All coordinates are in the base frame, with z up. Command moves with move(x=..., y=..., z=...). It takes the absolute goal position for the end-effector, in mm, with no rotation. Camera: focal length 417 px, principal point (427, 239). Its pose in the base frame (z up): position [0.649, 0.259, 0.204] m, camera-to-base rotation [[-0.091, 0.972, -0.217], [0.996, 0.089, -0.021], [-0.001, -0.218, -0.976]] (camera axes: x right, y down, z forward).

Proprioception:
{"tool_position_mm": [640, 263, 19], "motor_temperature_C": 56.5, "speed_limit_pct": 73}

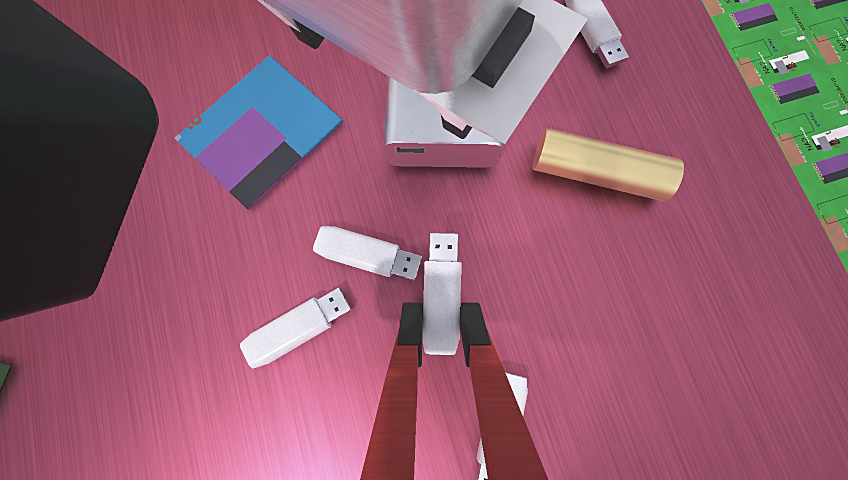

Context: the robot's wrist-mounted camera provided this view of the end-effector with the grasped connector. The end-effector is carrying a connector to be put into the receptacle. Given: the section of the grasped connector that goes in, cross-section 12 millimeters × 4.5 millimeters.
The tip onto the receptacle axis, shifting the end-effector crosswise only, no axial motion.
move(x=641, y=247, z=14)
